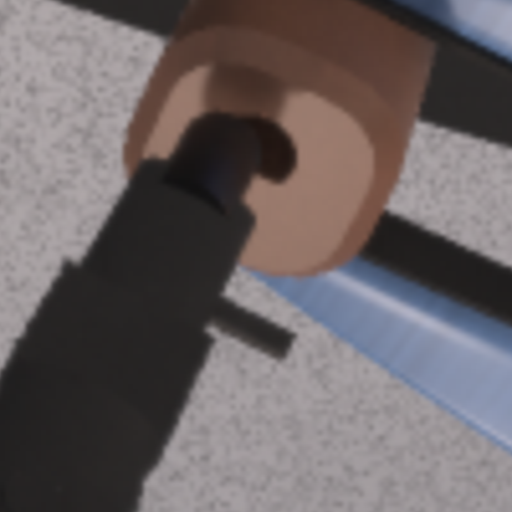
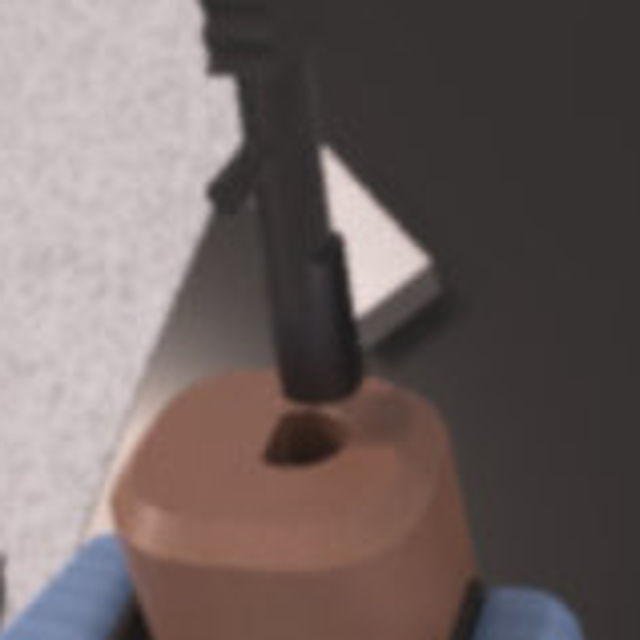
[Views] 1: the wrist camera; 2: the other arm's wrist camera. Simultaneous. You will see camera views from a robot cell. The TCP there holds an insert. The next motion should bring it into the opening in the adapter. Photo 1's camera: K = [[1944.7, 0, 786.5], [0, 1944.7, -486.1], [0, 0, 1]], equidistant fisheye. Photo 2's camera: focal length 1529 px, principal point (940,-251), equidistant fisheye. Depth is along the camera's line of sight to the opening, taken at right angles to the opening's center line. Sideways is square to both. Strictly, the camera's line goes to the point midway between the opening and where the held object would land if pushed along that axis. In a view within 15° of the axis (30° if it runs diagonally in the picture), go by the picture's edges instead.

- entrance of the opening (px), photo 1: (254,151)
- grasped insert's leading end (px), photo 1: (223,145)
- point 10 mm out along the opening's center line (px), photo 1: (224,227)
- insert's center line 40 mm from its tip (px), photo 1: (42,488)
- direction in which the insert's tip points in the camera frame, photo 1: [0.01, -0.21, 0.98]
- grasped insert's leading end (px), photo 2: (319,382)
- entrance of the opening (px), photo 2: (299,437)
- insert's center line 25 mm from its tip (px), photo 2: (267,11)
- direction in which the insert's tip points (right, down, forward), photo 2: [-0.01, 0.99, 0.14]
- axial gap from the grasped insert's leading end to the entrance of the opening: 0.27 cm
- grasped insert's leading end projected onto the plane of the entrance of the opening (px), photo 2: (327,417)
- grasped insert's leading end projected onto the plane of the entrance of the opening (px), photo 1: (232,125)

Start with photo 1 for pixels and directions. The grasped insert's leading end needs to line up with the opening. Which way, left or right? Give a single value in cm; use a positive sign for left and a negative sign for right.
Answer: -0.23

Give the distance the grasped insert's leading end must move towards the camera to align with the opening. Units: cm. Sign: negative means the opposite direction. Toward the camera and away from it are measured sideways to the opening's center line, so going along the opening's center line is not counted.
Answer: -0.14

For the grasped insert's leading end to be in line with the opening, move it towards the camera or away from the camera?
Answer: away

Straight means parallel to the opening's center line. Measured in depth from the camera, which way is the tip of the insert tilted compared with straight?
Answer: Away from the camera

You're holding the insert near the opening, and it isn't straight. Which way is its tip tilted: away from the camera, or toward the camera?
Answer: away

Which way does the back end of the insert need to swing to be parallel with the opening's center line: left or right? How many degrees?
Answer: right, 3 degrees

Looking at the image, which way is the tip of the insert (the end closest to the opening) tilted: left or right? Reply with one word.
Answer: right

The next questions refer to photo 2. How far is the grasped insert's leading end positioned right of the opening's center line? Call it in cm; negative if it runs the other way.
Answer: 0.21

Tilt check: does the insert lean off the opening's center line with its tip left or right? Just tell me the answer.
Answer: left

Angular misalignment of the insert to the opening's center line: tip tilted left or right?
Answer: left
